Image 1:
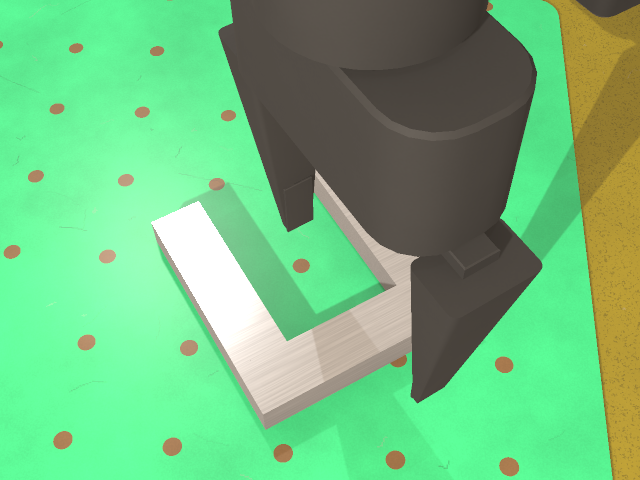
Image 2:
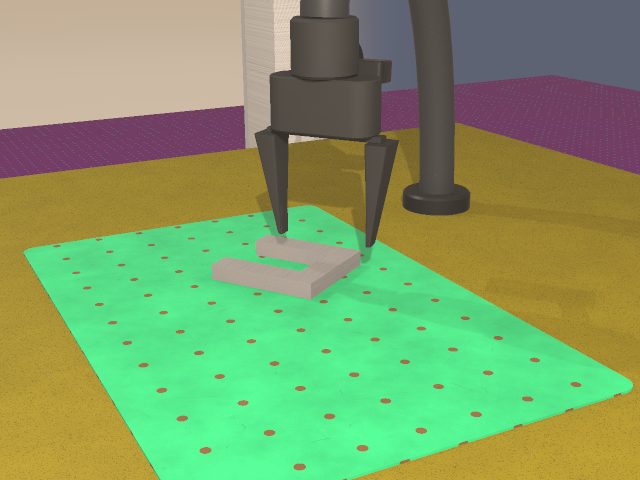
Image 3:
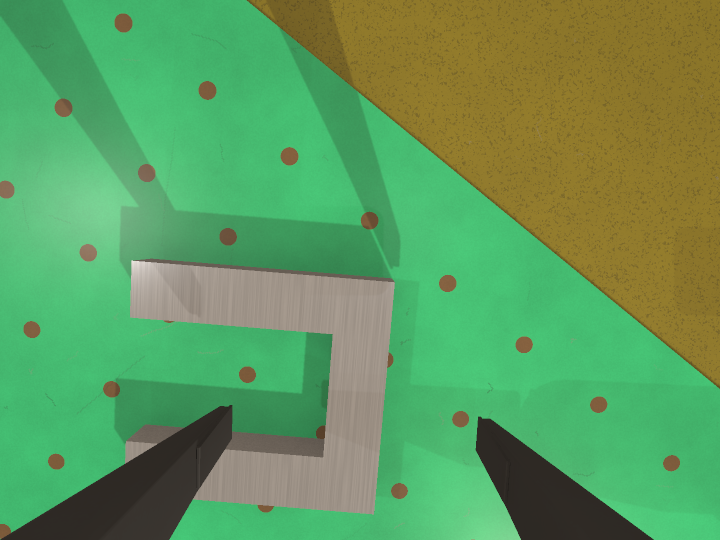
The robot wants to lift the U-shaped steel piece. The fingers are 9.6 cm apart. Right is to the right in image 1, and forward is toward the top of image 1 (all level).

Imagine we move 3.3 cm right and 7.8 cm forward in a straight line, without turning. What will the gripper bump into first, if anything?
Nothing
